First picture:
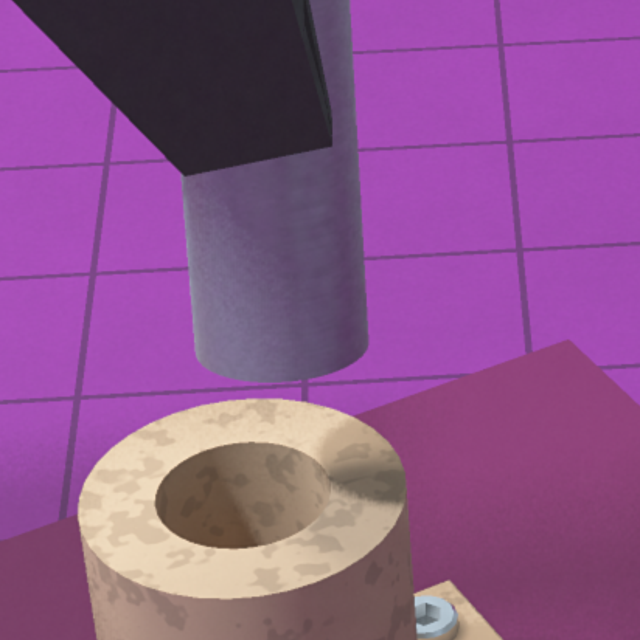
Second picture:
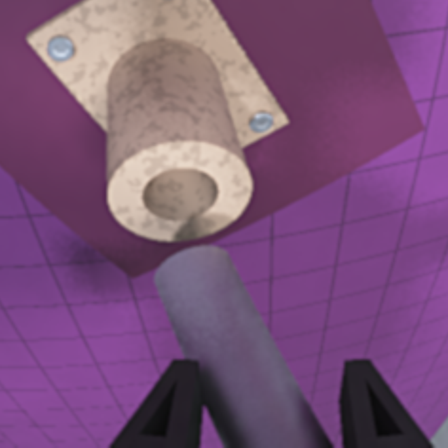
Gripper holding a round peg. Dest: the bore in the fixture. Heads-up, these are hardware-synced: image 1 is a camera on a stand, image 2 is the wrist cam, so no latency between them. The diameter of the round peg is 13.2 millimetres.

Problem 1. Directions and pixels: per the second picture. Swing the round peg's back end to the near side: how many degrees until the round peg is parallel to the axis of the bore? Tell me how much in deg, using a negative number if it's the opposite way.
1
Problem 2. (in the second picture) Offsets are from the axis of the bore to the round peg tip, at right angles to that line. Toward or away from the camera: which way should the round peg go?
Toward the camera
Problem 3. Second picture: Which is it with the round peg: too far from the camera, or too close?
Too far from the camera, 4 mm.
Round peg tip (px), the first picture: (282, 346)
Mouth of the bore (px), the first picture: (242, 494)
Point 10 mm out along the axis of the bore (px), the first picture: (231, 391)
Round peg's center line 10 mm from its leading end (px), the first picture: (274, 225)
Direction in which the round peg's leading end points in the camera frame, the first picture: [0.02, 0.91, 0.41]
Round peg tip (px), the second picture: (193, 271)
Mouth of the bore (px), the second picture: (180, 195)
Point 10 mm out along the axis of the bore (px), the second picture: (188, 237)
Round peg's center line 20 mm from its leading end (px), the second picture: (238, 371)
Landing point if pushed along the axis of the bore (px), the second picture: (182, 211)
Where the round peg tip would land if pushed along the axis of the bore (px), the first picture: (296, 491)
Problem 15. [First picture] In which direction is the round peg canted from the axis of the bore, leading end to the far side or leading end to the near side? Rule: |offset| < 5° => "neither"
Near side
